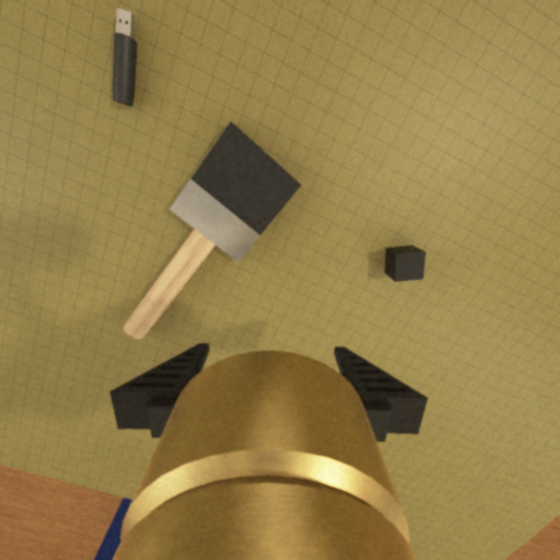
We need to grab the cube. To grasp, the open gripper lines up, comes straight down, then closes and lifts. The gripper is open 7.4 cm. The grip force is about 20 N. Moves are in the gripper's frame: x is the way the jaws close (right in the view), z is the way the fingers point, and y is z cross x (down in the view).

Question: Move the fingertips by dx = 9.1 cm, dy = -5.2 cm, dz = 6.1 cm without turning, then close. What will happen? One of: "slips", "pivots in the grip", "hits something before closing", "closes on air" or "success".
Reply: slips

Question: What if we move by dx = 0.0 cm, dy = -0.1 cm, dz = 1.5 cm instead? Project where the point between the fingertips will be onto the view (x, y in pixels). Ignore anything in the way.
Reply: (272, 333)

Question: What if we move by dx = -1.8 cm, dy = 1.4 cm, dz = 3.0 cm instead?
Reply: (247, 340)
